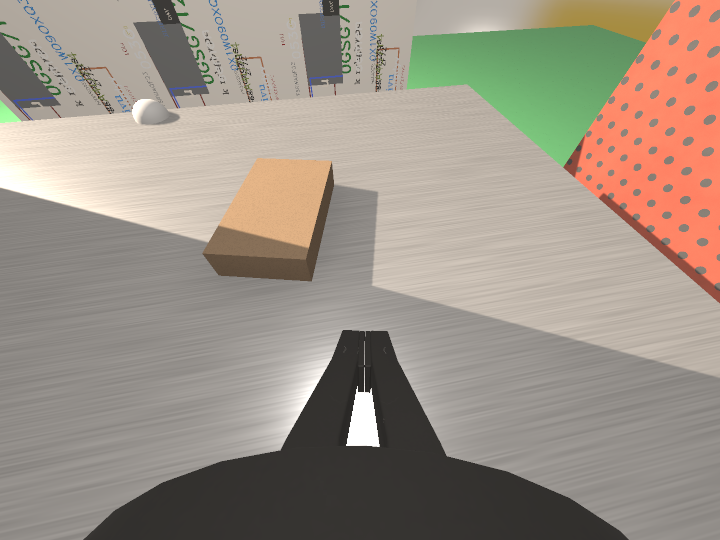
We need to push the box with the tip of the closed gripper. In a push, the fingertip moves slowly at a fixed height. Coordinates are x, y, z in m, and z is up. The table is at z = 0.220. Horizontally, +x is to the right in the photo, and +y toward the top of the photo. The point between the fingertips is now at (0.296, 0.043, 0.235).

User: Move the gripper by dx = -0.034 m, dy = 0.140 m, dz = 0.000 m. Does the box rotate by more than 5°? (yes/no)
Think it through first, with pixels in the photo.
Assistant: The push goes from (364, 341) to (320, 172).
In the photo, it goes mostly up.
The center of mass is at (281, 212). Projected to the push's height, it's at (279, 207).
The push's line passes right of the center of mass.
Pushing up, right of the center of mass, turns it counterclockwise.
Answer: yes
